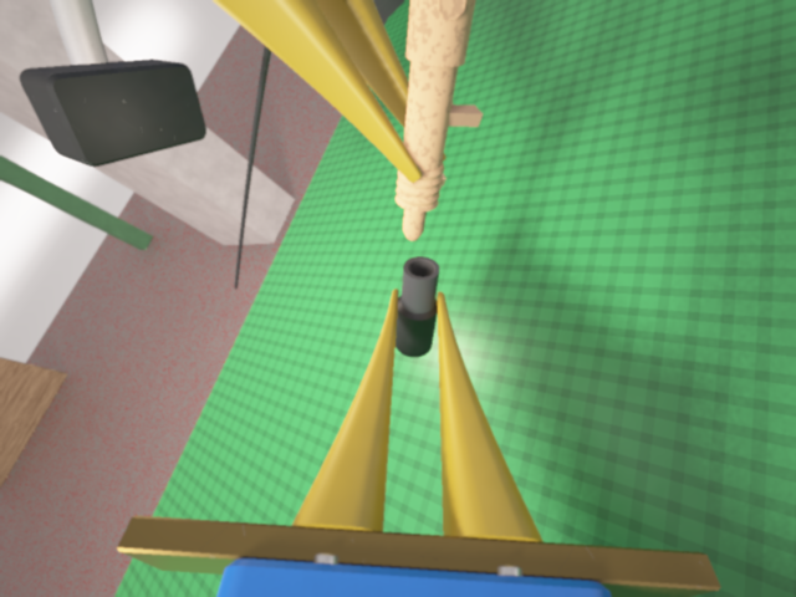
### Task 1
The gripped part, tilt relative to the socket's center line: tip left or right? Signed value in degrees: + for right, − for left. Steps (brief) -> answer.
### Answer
Tip at (412, 237)
50 mm back along its center line: (433, 73)
If it were straight, that would be at (425, 73)
The difference has a component of 8.2 px right
At about 3.97 px/mm, that's 8.2 / 3.97 = 2.1 mm
Its tail end leans asin(2.1 / 50) = 2° that way, so its tip points left
Answer: -2
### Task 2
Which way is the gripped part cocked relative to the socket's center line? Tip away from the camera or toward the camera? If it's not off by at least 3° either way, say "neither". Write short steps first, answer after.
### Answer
Tip at (412, 237)
50 mm back along its center line: (433, 73)
If it were straight, that would be at (425, 73)
The difference has a component of 1.0 px away from the camera
At about 1.1 px/mm, that's 1.0 / 1.1 = 0.9 mm
Its tail end leans asin(0.9 / 50) = 1° that way, so its tip points toward the camera
Answer: neither
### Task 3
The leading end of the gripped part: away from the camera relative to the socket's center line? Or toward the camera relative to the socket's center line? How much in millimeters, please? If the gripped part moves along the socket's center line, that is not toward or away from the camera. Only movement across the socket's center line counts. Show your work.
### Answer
Tip at (412, 237), socket at (421, 267)
Gap along the axis ≈ 1.3 mm
Pushed straight in, it lands at (412, 240)
Its miss has a component of 26.5 px away from the camera
Scale that way ≈ 1.85 px/mm
Offset = 26.5 / 1.85 = 14.3 mm
Answer: Away, 14.3 mm
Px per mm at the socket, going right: 3.1
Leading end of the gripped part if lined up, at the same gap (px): (421, 264)
